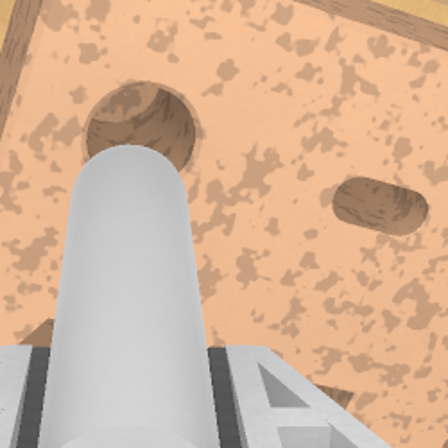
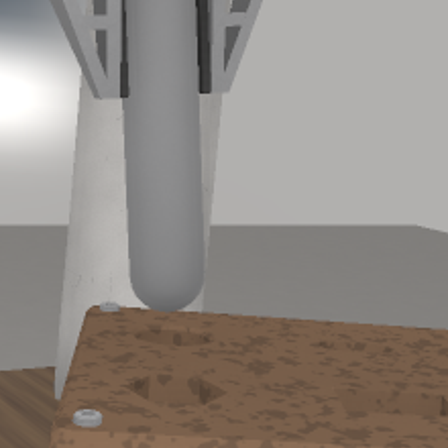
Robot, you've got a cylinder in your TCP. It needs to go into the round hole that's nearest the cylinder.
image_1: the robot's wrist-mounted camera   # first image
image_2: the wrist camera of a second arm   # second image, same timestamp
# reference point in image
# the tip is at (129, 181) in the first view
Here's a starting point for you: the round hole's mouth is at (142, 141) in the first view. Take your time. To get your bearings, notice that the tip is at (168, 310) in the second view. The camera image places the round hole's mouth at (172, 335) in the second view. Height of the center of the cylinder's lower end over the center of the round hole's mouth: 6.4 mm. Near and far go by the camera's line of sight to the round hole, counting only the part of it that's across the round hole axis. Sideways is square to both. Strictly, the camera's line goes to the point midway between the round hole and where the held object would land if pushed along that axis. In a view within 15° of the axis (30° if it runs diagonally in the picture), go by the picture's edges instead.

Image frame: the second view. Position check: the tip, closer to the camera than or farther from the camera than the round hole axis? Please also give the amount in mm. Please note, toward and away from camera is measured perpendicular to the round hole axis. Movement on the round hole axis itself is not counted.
4.5 mm closer
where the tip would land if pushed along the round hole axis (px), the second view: (166, 339)
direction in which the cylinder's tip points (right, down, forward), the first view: [0.00, -0.43, 0.90]
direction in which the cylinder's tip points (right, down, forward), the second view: [0.03, 1.00, 0.09]
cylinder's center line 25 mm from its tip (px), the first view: (128, 258)
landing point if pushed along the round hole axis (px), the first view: (123, 164)
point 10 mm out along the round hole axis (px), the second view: (177, 290)
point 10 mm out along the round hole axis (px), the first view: (152, 165)
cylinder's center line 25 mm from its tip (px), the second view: (164, 195)
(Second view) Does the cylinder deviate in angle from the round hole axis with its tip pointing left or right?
right
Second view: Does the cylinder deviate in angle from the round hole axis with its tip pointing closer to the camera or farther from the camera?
farther
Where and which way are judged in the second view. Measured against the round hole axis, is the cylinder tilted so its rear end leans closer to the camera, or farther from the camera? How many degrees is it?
3 deg closer
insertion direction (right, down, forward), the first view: [-0.14, -0.42, 0.89]
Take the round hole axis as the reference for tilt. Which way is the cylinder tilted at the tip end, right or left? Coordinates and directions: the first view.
Right
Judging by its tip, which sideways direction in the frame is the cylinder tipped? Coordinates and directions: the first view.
Right
